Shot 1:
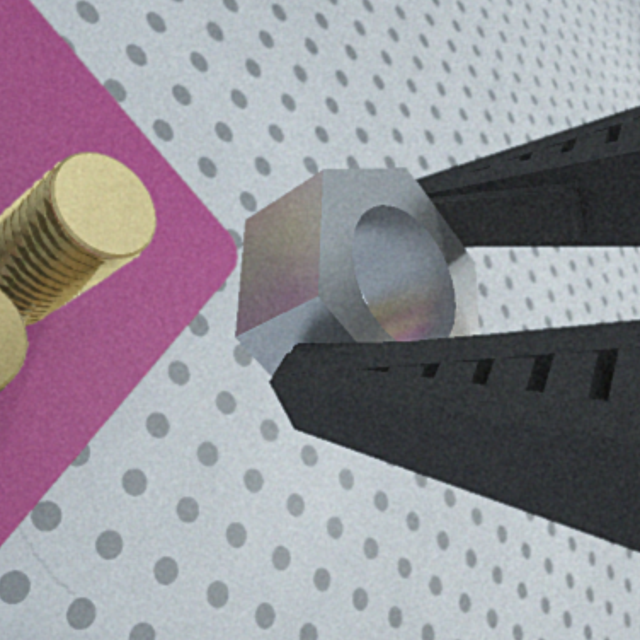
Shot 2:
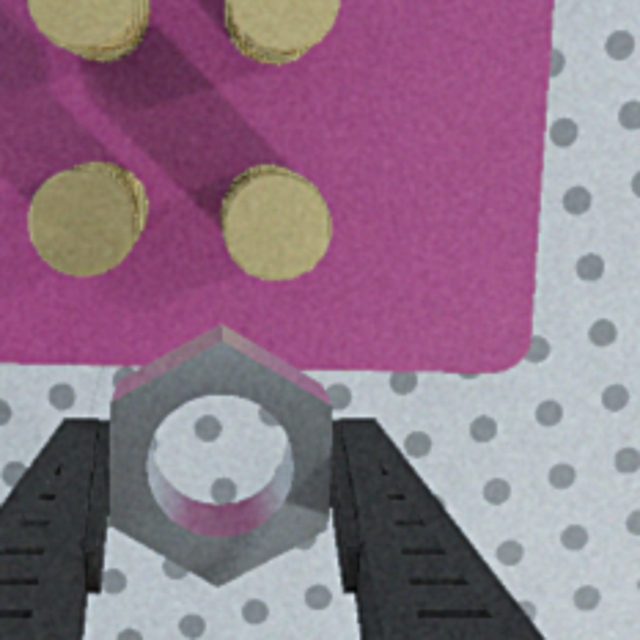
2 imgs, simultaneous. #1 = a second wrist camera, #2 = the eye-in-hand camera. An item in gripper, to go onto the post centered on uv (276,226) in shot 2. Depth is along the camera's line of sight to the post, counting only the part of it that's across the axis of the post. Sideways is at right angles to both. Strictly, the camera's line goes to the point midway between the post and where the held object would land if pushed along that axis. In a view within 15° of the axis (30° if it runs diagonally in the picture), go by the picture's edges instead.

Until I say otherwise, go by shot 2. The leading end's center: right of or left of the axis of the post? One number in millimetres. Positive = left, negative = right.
8

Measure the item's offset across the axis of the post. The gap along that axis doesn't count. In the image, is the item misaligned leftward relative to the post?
Yes

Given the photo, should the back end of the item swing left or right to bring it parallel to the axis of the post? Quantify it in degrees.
1 deg left

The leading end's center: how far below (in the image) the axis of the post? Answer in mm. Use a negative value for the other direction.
25

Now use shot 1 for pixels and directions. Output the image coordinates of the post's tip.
(107, 203)

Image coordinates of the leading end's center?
(324, 315)

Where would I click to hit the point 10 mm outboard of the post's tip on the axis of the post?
(145, 173)

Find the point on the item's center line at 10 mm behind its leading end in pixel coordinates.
(383, 288)

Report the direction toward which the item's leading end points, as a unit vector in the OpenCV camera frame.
[-0.72, 0.27, 0.64]

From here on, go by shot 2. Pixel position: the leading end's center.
(218, 439)

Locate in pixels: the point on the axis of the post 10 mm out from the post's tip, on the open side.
(280, 232)

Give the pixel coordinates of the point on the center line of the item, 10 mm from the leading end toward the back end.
(219, 459)

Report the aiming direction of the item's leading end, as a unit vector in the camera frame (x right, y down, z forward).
[0.00, -0.18, 0.98]

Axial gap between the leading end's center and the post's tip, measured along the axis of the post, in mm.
26 mm

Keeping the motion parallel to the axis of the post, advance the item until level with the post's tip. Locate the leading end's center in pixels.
(218, 395)

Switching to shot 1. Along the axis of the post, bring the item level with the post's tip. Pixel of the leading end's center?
(201, 370)

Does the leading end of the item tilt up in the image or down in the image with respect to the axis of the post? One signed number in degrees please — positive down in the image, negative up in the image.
1
